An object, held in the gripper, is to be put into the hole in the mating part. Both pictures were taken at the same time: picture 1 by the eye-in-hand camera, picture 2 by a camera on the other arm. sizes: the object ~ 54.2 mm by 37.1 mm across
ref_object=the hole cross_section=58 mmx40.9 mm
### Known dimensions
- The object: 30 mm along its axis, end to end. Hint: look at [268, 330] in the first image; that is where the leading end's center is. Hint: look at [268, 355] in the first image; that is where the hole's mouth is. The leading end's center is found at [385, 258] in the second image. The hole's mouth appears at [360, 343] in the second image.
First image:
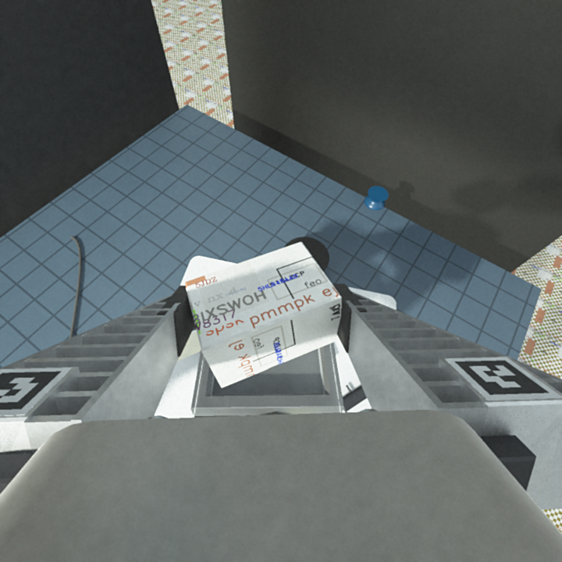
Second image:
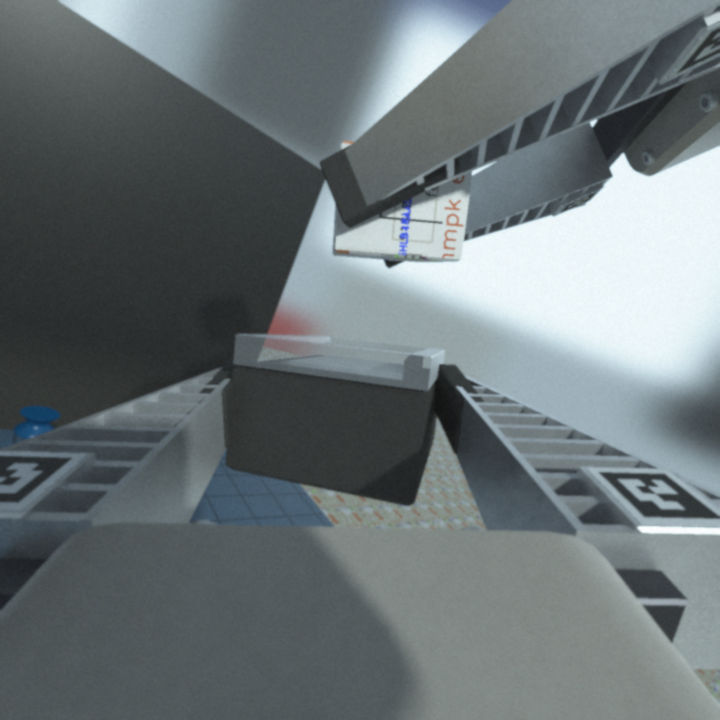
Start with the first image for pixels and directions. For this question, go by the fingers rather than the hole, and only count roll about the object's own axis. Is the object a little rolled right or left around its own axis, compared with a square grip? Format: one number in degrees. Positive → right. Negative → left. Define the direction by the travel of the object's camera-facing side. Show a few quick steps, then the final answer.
Across its leading end, its midline runs from [214, 352] to [319, 310]
Square in the fingers, that would run from [212, 336] to [325, 324]
So it's rolled about 19° right
Answer: 19
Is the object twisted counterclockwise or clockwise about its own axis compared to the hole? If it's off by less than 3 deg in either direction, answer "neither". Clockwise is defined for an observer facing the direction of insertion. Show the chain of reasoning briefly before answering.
Across its leading end, its midline runs from [214, 352] to [319, 310]
Matched to the hole, that would run from [213, 335] to [325, 325]
So it's rolled about 20° counterclockwise
Answer: counterclockwise
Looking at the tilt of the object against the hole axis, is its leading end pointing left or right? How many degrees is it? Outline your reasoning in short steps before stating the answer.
Leading end at [268, 330]
20 mm back along its center line: [261, 303]
If it were straight, that would be at [268, 302]
The difference has a component of 7.0 px left
At about 2.39 px/mm, that's 7.0 / 2.39 = 2.9 mm
Its tail end leans asin(2.9 / 20) = 8° that way, so its leading end points right
Answer: right, 8 deg
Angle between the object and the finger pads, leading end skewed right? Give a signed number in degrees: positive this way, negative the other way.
8
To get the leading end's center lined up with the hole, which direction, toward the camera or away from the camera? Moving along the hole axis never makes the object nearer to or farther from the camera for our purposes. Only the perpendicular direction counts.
away
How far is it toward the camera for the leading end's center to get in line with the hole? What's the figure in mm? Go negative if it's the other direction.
-5.8
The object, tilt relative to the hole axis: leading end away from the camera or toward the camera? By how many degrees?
away, 1 deg
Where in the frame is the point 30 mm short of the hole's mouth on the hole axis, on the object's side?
[268, 322]
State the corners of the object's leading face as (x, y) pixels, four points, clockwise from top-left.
[206, 323], [304, 286], [337, 339], [223, 386]
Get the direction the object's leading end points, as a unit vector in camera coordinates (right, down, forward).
[0.12, 0.69, 0.72]
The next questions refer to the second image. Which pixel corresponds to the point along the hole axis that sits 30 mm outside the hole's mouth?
[369, 259]
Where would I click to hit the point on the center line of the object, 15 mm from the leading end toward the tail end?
[389, 213]
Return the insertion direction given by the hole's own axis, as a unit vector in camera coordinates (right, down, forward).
[-0.10, 0.99, 0.08]
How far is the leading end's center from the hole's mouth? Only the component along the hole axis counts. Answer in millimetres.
30.9 mm
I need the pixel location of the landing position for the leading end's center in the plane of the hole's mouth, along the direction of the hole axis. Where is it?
[376, 345]
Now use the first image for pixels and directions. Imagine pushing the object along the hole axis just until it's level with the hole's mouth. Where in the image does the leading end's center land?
[268, 365]
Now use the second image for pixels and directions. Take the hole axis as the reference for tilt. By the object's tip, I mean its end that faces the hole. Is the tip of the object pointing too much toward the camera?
No
